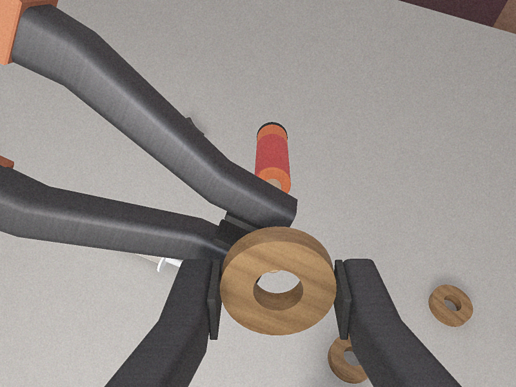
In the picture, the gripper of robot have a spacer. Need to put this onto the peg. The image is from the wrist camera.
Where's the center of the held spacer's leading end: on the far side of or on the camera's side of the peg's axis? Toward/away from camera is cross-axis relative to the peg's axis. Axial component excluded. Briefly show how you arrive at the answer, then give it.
Leading end at (277, 273), peg at (272, 265)
Gap along the axis ≈ 2.2 mm
Pushed straight on, it lands at (277, 269)
Its miss has a component of 3.5 px away from the camera
Scale that way ≈ 2.94 px/mm
Offset = 3.5 / 2.94 = 1.2 mm
So: far side

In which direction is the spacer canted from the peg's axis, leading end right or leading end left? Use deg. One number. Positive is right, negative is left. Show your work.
Leading end at (277, 273)
10 mm back along its center line: (278, 296)
If it were straight, that would be at (277, 296)
The difference has a component of 0.4 px right
At about 3.85 px/mm, that's 0.4 / 3.85 = 0.1 mm
Its back end leans asin(0.1 / 10) = 1° that way, so its leading end points left
So: -1
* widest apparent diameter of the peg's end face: 15 px
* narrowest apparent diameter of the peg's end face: 13 px
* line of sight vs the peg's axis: 35 degrees
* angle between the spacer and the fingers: 0 degrees
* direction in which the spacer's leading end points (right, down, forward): [0.00, -0.45, 0.89]
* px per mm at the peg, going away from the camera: 3.0
